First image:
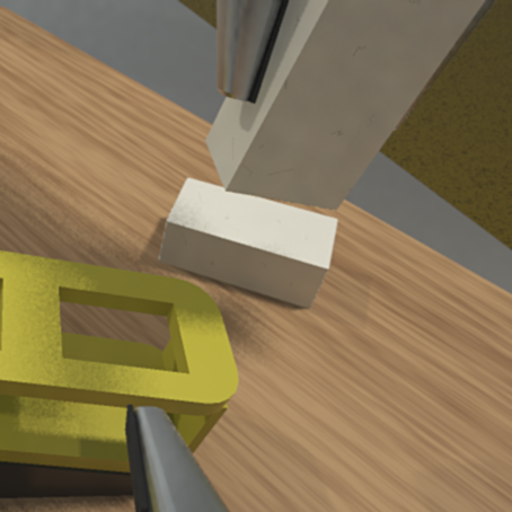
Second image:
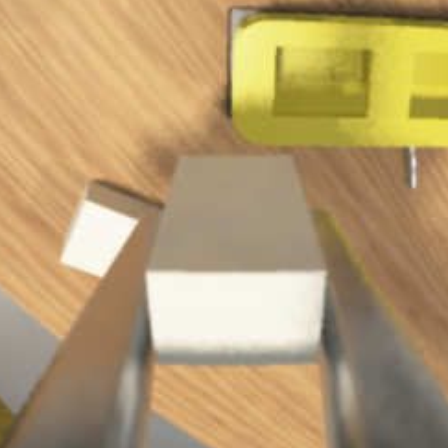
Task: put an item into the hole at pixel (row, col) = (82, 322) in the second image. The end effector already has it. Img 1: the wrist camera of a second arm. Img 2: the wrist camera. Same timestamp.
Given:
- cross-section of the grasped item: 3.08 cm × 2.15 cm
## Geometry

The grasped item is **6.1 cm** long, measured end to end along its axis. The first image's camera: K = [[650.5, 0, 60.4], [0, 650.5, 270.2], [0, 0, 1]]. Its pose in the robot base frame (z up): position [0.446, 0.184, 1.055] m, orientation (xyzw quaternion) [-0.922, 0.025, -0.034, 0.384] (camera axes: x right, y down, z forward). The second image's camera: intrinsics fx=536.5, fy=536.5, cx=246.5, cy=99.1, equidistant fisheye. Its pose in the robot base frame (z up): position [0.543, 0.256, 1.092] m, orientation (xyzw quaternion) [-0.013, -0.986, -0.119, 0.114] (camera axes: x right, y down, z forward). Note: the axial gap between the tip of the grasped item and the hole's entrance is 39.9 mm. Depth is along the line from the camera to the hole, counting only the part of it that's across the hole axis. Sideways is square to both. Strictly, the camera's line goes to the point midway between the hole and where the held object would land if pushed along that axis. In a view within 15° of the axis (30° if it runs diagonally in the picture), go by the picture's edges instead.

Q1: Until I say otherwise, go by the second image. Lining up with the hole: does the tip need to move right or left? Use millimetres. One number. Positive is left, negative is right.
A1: -35.3
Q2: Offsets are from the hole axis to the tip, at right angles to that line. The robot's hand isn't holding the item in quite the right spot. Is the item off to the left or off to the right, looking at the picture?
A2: It's off to the left.
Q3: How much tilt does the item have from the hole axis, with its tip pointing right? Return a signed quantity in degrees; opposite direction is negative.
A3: 0
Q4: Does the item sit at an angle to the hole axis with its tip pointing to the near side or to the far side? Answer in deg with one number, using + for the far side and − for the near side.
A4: 0
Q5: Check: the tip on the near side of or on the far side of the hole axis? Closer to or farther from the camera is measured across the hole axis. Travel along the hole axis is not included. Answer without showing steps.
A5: far side
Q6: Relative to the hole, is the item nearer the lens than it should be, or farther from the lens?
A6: Farther
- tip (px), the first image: x=268, y=175
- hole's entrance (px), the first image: x=122, y=328
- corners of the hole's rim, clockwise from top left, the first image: x=58, y=286, x=173, y=303, x=189, y=374, x=62, y=358
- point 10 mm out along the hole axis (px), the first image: x=134, y=303
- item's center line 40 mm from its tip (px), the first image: x=354, y=29
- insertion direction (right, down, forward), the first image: [-0.25, 0.69, 0.67]
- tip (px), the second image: x=235, y=190
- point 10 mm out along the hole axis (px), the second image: x=327, y=89
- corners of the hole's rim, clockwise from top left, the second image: x=275, y=46, x=372, y=49, x=367, y=118, x=272, y=116
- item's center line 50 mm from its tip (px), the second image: x=236, y=289
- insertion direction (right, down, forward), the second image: [-0.02, -0.23, 0.97]
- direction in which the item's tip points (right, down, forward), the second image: [-0.02, -0.23, 0.97]
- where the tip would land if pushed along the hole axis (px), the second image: x=235, y=146
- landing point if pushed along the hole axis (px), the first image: x=206, y=281
